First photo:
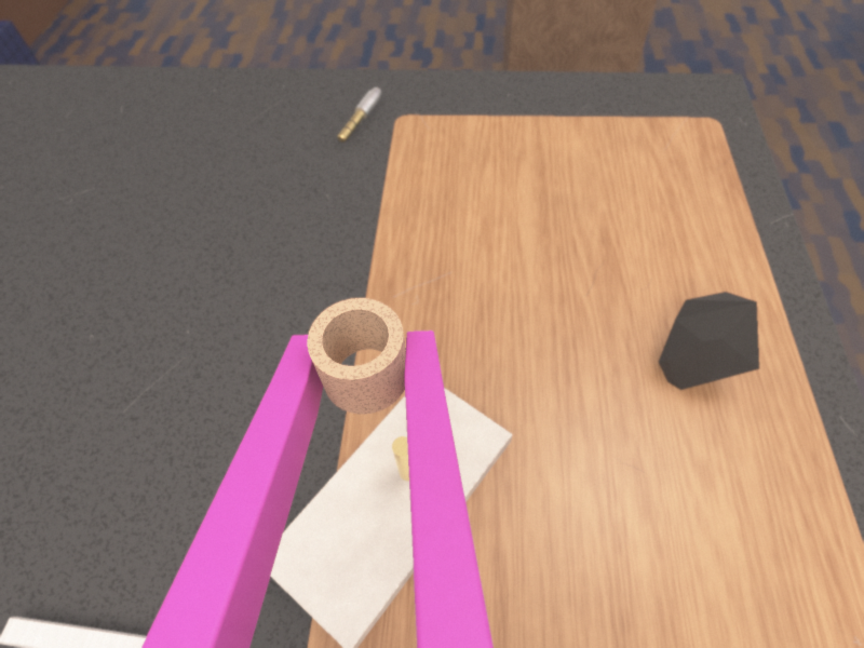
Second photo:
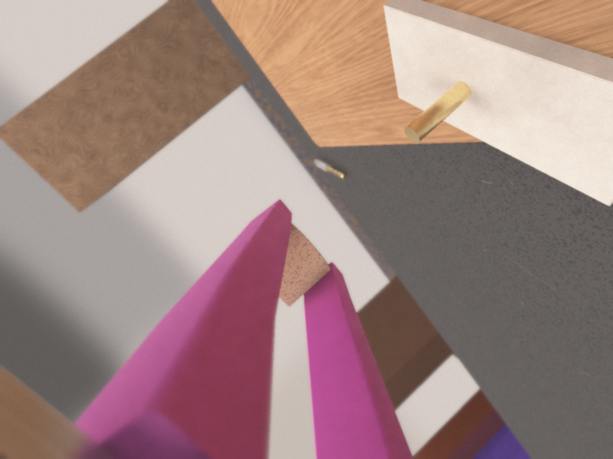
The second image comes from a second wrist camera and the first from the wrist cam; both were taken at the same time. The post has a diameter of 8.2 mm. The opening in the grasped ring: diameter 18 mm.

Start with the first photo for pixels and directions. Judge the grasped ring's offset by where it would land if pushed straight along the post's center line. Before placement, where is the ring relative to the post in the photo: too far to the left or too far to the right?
It's too far to the left.
